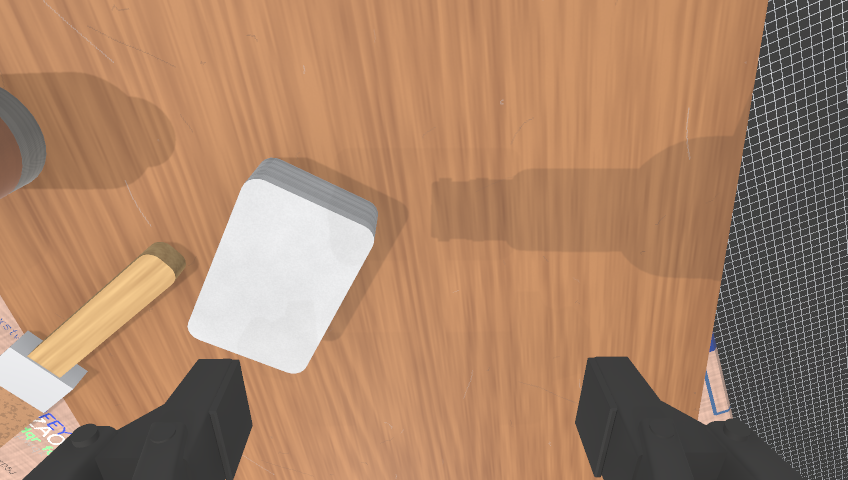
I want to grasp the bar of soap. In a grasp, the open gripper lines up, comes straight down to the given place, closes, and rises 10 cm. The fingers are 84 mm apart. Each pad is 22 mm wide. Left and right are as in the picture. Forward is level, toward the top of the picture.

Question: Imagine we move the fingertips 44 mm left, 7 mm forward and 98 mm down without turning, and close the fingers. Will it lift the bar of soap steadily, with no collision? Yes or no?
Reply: Yes
